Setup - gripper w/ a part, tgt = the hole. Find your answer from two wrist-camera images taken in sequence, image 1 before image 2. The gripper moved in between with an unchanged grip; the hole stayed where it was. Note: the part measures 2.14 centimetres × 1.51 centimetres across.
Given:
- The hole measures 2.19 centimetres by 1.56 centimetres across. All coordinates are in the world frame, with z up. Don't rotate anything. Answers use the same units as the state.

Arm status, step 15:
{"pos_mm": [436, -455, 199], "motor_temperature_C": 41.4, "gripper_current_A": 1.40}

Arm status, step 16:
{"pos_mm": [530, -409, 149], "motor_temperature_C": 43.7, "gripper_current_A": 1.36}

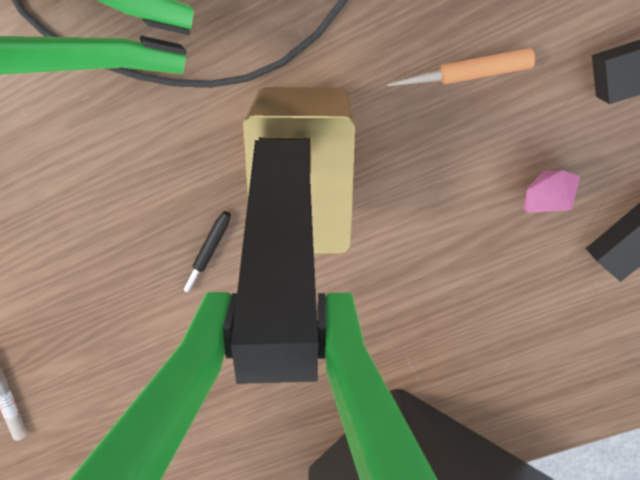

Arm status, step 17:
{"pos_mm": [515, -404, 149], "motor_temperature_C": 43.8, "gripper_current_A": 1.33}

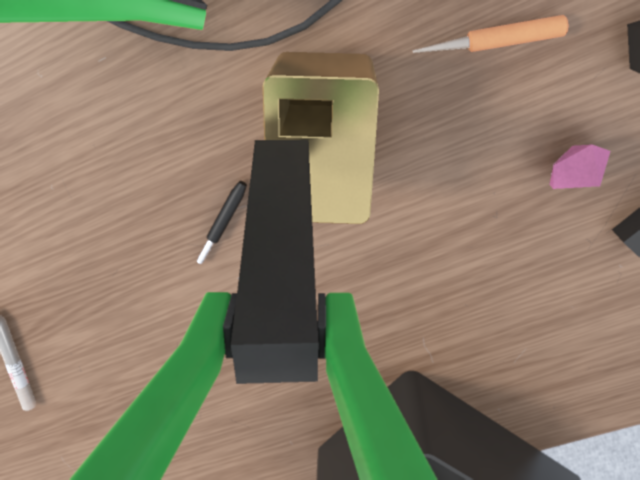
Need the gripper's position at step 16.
[530, -409, 149]

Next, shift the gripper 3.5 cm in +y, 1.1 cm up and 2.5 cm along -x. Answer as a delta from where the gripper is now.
[-25, 35, 11]
